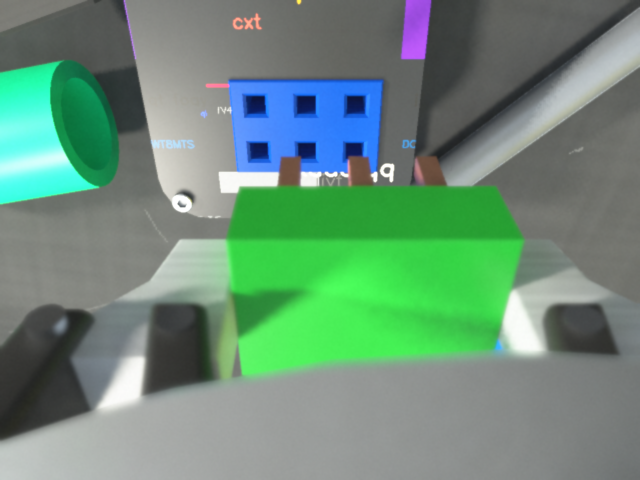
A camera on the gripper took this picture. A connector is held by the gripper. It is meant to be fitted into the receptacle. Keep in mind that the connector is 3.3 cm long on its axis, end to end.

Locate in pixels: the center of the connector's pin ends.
(356, 194)
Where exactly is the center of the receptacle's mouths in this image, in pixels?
(306, 129)
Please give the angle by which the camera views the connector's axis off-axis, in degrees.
31°
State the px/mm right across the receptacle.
4.1
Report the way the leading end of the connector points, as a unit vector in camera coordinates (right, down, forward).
[0.00, -0.58, 0.82]
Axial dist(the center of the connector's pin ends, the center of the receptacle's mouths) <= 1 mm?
No
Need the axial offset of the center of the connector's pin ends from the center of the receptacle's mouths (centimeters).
3.65 cm
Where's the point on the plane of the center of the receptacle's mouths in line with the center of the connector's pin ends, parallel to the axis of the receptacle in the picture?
(348, 118)
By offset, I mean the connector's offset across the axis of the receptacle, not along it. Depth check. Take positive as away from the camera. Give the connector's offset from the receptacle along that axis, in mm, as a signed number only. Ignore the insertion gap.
-2.6
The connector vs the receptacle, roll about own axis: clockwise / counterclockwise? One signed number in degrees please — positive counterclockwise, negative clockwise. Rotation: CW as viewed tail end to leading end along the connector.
0
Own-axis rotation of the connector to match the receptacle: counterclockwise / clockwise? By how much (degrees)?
0°
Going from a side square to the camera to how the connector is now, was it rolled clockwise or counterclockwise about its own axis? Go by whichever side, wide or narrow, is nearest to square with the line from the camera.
Clockwise
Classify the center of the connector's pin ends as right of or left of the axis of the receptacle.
Right
